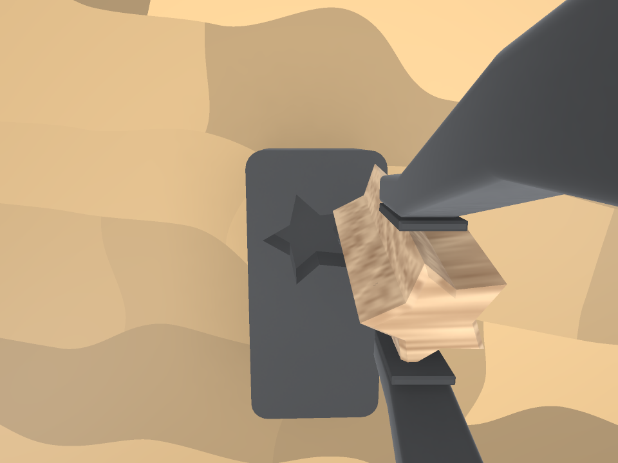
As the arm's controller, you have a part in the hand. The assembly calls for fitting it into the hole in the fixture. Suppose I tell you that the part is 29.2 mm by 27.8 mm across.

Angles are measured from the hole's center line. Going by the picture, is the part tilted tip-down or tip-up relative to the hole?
tip-up
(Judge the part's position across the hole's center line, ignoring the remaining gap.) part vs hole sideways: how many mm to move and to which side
20.7 mm, left
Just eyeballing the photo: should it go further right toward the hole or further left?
It should go further left.
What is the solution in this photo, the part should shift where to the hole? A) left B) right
A
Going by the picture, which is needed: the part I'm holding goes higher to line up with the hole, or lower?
lower
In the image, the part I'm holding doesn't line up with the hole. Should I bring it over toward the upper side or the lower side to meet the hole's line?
lower
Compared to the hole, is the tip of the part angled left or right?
Left.
